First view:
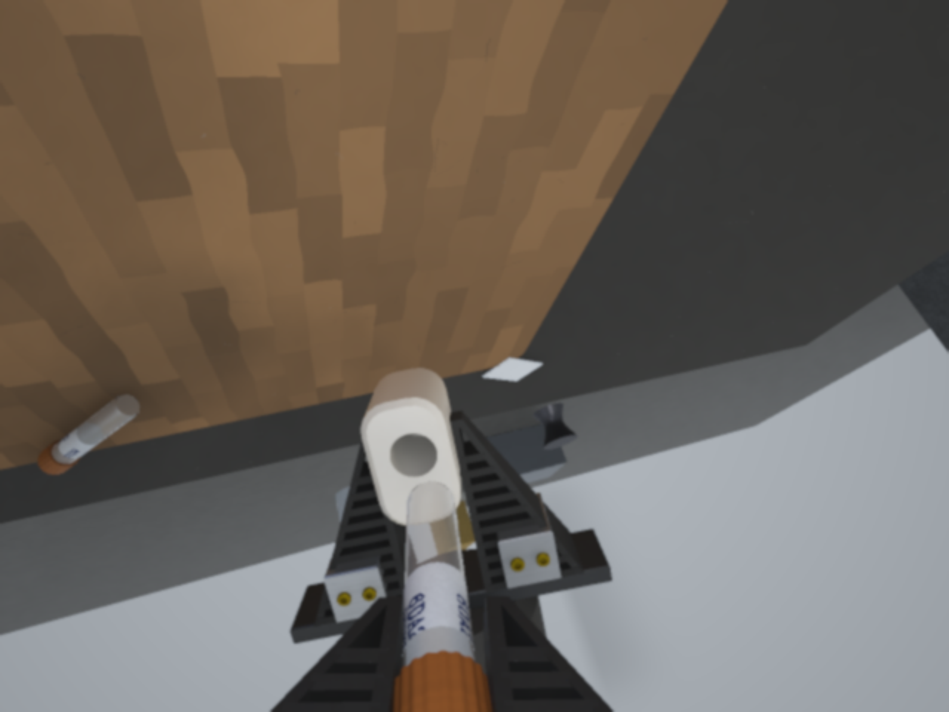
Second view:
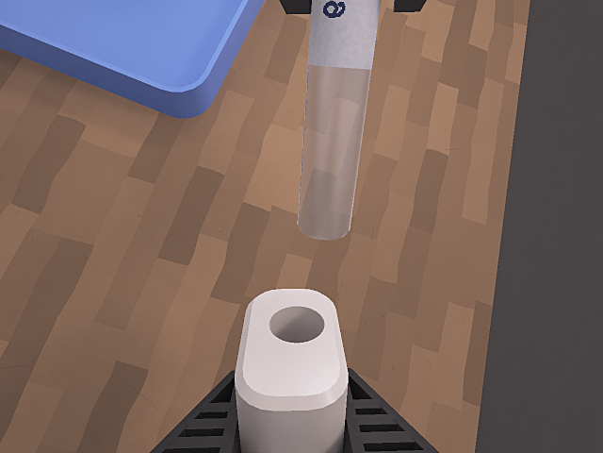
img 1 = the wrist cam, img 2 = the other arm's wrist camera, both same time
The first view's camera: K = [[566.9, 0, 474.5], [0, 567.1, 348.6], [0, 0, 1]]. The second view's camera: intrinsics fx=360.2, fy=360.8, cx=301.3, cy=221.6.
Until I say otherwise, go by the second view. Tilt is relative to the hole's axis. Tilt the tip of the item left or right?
Right
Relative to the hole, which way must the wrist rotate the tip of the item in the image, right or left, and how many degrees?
Right, 3.5 degrees
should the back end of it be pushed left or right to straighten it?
left
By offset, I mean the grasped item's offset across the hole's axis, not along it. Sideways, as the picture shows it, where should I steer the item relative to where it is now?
Further left
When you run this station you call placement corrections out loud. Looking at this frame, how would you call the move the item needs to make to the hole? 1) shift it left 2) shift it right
1
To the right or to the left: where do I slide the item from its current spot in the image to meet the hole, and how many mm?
To the left, 5.6 mm
